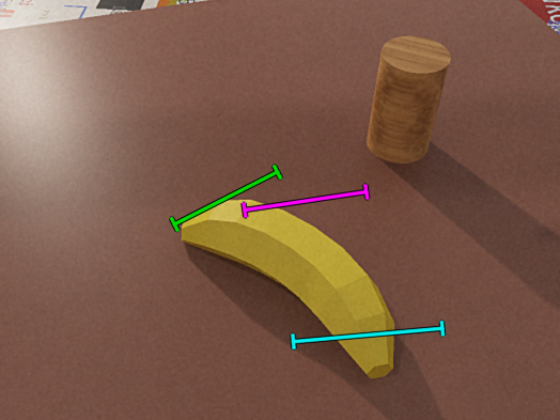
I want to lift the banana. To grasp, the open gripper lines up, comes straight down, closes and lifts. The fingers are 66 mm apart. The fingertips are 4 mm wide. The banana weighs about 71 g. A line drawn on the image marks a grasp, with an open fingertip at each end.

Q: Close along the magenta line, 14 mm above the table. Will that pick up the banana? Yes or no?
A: No
